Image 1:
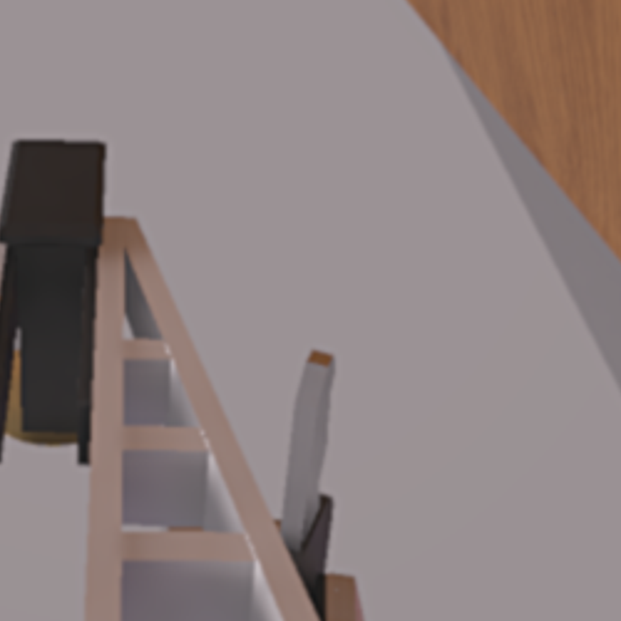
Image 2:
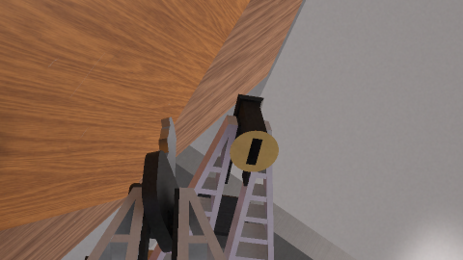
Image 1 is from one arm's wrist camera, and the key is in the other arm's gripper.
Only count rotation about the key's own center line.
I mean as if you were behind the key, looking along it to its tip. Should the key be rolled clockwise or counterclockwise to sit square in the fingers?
Clockwise
